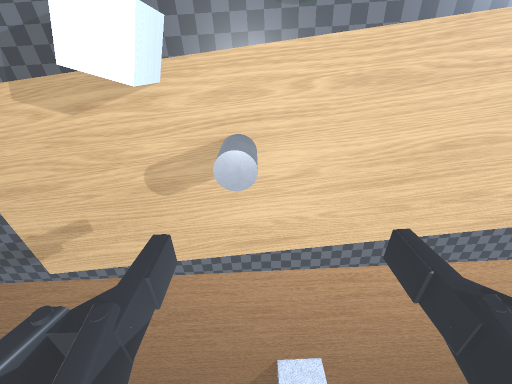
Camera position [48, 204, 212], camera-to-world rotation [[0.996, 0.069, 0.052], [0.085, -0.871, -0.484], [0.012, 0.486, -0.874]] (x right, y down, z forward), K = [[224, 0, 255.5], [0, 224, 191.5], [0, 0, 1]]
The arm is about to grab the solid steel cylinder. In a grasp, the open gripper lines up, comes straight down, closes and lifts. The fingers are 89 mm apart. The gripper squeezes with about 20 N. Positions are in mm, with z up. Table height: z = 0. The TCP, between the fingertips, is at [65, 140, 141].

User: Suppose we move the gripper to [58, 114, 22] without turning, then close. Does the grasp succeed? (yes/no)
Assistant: no
